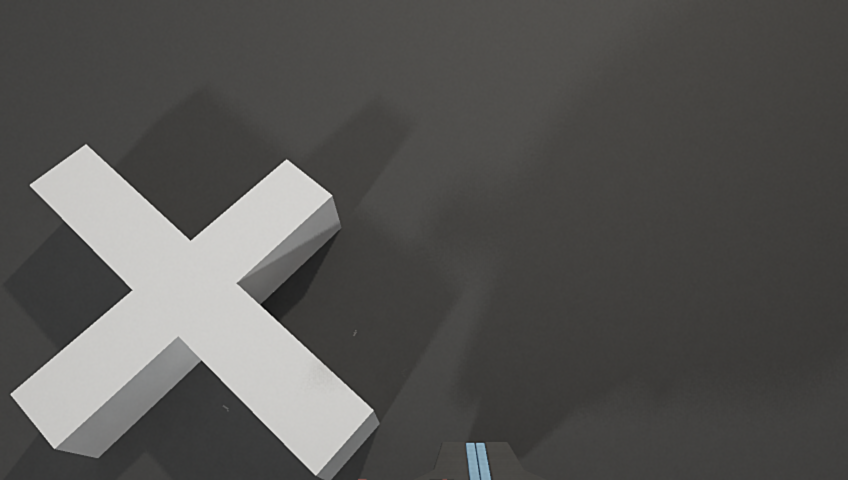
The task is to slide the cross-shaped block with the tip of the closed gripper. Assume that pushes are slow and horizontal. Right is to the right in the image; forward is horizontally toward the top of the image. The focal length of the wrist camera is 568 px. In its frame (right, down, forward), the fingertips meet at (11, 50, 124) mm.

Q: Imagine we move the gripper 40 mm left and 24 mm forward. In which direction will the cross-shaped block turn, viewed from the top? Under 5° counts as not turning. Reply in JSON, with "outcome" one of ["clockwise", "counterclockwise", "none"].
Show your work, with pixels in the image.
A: The push goes from (474, 468) to (301, 360).
In the image, it goes mostly left.
The center of mass is at (197, 299).
The push's line passes through the center of mass.
Pushing left, through the center of mass, slides it with almost no turn.
Answer: {"outcome": "none"}
